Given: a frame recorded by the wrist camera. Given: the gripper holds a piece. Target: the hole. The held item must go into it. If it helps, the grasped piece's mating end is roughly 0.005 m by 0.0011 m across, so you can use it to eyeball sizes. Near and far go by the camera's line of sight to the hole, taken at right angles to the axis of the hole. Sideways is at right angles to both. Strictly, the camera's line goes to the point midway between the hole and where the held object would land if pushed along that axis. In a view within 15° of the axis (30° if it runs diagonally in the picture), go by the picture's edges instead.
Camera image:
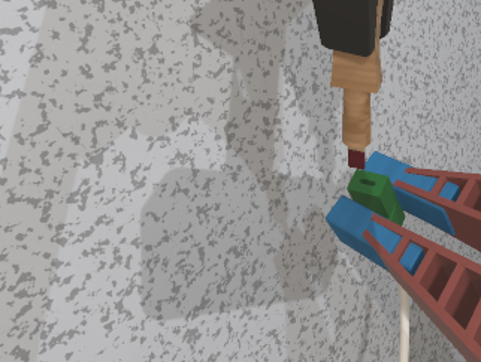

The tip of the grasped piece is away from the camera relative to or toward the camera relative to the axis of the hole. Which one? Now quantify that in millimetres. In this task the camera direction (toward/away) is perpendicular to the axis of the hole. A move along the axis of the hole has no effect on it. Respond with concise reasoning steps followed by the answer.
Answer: Tip at (356, 167), hole at (367, 182)
Gap along the axis ≈ 7.1 mm
Pushed straight in, it lands at (363, 181)
Its miss has a component of 2.8 px away from the camera
Scale that way ≈ 2.8 px/mm
Offset = 2.8 / 2.8 = 1.0 mm
Final answer: away, 1.0 mm

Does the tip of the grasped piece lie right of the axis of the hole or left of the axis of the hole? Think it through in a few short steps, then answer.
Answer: Tip at (356, 167), hole at (367, 182)
Gap along the axis ≈ 7.1 mm
Pushed straight in, it lands at (363, 181)
Its miss has a component of 3.0 px left
Scale that way ≈ 3.4 px/mm
Offset = 3.0 / 3.4 = 0.9 mm
Final answer: left

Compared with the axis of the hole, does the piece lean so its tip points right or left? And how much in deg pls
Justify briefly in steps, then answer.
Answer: Tip at (356, 167)
30 mm back along its center line: (356, 80)
If it were straight, that would be at (322, 96)
The difference has a component of 38.5 px right
At about 3.95 px/mm, that's 38.5 / 3.95 = 9.7 mm
Its rear end leans asin(9.7 / 30) = 19° that way, so its tip points left
Final answer: left, 19°

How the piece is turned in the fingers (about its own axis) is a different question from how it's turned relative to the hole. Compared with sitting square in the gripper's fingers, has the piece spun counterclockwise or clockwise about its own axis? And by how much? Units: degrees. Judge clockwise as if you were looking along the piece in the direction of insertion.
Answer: counterclockwise, 9°

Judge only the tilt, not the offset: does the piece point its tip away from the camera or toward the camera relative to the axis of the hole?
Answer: toward

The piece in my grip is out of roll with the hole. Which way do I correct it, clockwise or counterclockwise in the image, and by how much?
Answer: Clockwise, by 11°.
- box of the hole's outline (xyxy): [359, 178, 375, 186]
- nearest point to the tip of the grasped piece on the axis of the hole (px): (360, 168)
